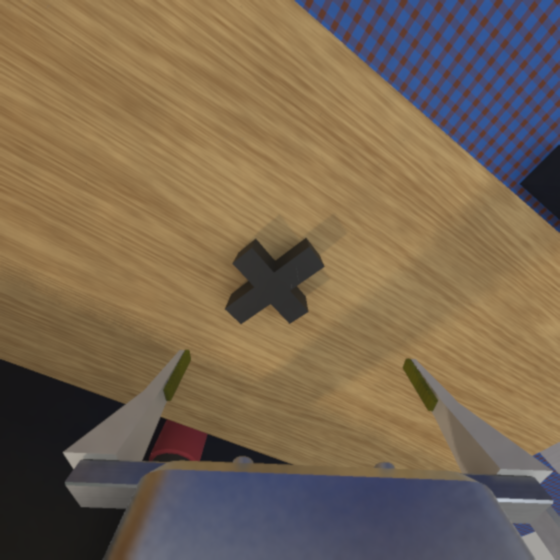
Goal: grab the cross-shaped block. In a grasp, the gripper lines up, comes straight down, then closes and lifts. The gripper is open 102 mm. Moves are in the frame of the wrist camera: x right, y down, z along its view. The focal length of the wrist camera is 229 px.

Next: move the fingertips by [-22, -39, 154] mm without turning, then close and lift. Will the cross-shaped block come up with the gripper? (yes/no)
yes

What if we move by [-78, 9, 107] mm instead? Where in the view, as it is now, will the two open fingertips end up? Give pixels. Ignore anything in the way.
[152, 327] and [260, 331]

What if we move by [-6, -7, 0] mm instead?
[178, 340] and [391, 348]

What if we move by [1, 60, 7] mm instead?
[198, 467] and [398, 475]

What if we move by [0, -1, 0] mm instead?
[190, 351] and [403, 360]

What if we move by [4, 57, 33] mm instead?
[217, 428] and [381, 435]

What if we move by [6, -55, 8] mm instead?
[209, 242] and [407, 250]

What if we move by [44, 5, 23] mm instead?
[282, 350] and [458, 356]

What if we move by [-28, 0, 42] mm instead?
[173, 334] and [327, 340]
